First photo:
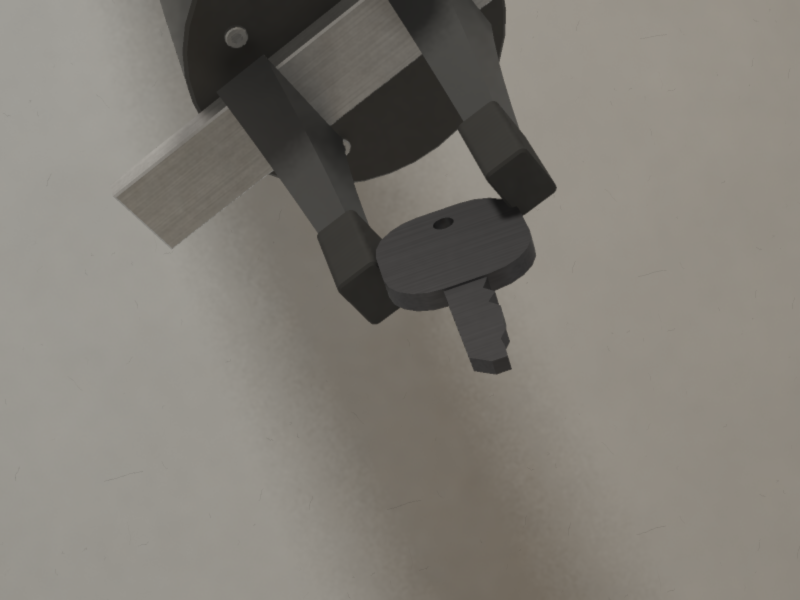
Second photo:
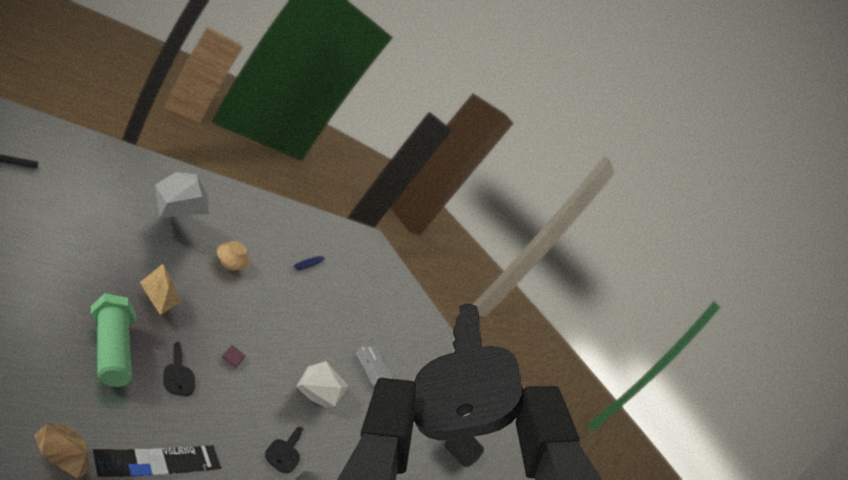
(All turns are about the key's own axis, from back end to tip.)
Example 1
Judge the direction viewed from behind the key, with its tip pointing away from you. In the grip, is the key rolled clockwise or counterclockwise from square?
counterclockwise

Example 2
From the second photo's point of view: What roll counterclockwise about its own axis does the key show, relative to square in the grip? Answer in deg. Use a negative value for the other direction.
20

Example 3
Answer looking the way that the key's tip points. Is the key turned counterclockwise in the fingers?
yes
